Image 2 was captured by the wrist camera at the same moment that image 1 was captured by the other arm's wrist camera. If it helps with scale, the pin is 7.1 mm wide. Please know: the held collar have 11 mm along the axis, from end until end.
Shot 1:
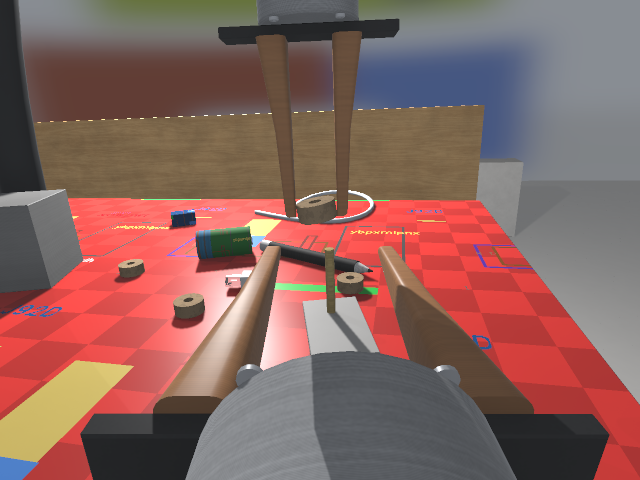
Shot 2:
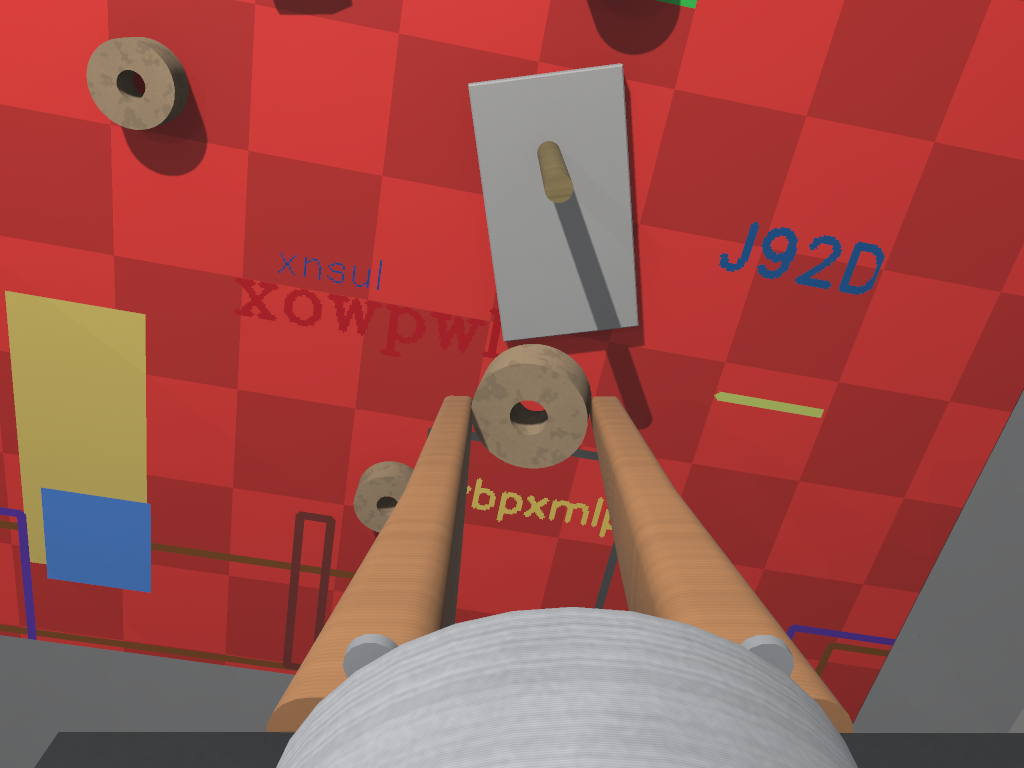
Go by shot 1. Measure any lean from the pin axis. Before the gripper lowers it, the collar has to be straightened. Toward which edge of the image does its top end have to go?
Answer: Right
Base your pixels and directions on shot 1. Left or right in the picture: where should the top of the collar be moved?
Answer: Right
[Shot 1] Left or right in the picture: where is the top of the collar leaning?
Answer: Left
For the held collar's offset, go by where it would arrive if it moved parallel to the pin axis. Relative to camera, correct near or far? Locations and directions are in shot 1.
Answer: Far
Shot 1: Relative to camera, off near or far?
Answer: Near
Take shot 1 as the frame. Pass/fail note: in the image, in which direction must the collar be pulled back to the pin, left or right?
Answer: Right
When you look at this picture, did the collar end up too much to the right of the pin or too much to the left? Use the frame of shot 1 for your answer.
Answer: left
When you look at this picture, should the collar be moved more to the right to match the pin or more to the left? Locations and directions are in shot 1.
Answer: right
